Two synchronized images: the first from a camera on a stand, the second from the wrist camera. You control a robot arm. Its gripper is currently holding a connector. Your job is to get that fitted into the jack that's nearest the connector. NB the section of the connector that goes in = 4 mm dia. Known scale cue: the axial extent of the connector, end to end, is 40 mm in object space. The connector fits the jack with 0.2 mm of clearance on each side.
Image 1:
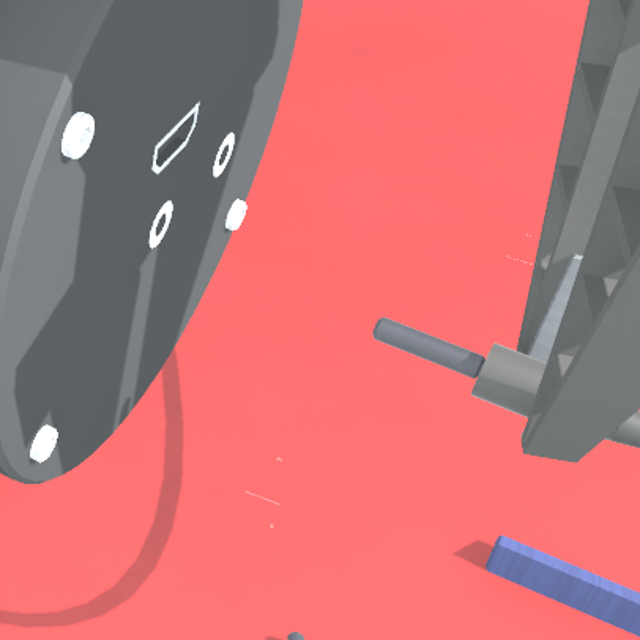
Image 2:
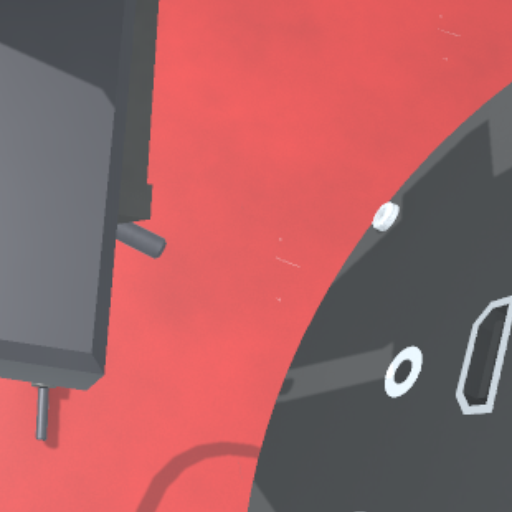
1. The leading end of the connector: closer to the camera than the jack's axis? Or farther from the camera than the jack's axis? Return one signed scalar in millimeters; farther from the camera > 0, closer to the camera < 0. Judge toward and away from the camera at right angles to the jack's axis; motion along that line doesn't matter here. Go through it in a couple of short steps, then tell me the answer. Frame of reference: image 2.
Image 2: leading end at (163, 250), jack at (403, 371)
Image 1: leading end at (375, 326), jack at (160, 224)
Let g be the gap along the axis, d the offset away from image 2's camera, and s the offset downward in image 2
s ≈ 0.2 mm
In image 2 it looks 38.2 mm out along the axis: 0.91 g + 0.42 d = 38.2
In image 1 it looks 2.8 mm across the axis (down is positive): 0.97 d - 0.26 s = 2.8
Solving: g = 40.6 mm, d = 2.9 mm
=> 2.9
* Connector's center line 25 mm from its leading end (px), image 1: (525, 385)
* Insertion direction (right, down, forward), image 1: [-0.84, -0.39, 0.37]
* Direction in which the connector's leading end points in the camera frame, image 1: [-0.85, -0.39, 0.36]
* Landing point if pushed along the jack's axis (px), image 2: (393, 368)
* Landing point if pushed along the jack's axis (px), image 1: (156, 239)
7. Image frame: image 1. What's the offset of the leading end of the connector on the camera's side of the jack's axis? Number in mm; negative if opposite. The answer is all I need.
-1.0
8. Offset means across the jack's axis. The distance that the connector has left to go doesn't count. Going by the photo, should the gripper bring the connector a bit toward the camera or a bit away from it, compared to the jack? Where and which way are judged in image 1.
A bit toward the camera, 1.0 mm.
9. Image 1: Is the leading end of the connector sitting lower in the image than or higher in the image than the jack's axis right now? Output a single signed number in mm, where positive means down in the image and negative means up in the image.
2.8
